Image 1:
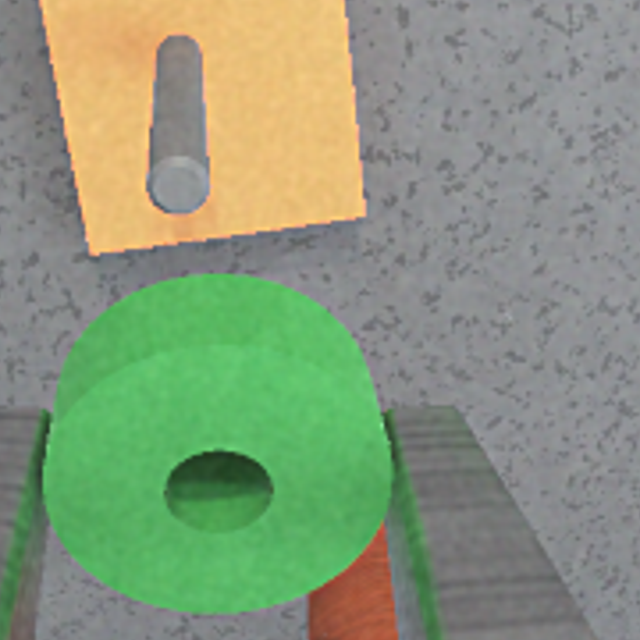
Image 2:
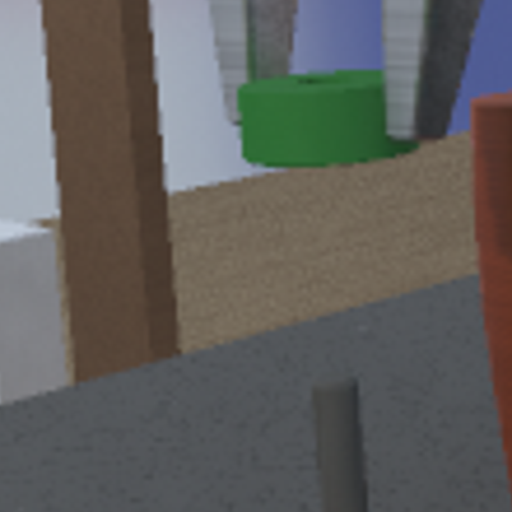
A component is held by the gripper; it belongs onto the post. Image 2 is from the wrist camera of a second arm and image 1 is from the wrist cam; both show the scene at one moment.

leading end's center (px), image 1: [214, 411]
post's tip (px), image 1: [178, 189]
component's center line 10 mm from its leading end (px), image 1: [218, 484]
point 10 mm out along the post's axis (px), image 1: [178, 228]
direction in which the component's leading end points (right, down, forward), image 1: [-0.03, -0.37, 0.93]
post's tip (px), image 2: [334, 377]
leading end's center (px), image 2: [331, 152]
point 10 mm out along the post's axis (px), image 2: [328, 312]
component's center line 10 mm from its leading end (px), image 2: [326, 88]
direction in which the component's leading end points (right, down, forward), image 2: [0.08, 0.99, 0.06]
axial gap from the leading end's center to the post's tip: 33.2 mm
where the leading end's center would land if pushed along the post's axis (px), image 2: [348, 364]
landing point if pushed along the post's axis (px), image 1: [206, 241]
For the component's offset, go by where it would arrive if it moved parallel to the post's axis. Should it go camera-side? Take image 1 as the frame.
Yes.
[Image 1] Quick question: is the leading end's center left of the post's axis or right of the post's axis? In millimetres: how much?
right, 3.0 mm
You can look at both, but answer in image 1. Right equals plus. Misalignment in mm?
3.0 mm
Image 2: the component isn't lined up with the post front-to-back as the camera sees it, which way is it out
back, away from the camera
